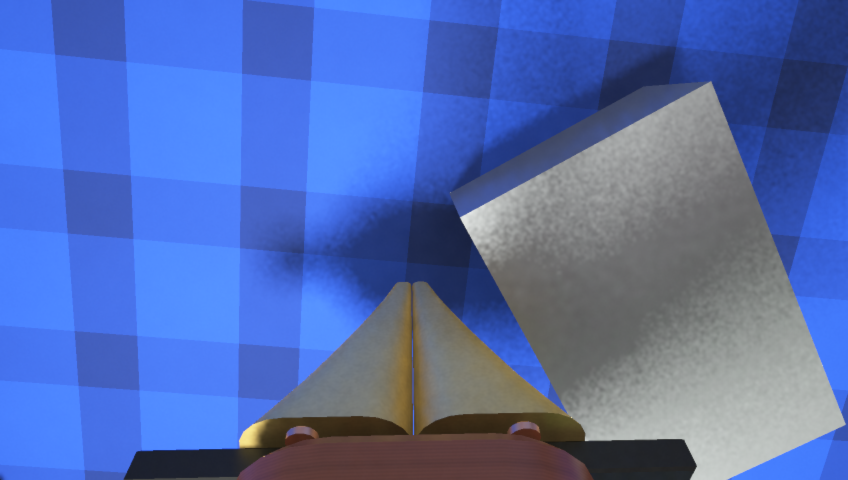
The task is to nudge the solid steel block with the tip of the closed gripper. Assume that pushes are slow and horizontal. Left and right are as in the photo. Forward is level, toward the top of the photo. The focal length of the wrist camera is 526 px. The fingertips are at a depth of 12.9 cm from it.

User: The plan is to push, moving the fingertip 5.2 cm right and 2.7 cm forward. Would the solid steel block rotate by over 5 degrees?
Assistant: Yes.

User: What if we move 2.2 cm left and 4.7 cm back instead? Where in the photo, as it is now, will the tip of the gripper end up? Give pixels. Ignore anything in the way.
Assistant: [331, 465]

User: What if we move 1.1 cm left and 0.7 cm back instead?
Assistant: [368, 325]
